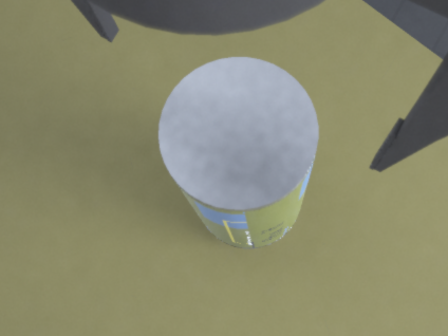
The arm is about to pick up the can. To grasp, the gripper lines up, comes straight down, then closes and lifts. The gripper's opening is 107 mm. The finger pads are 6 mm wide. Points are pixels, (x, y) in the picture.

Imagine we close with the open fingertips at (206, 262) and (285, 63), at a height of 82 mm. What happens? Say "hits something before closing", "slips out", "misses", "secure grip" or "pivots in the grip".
secure grip
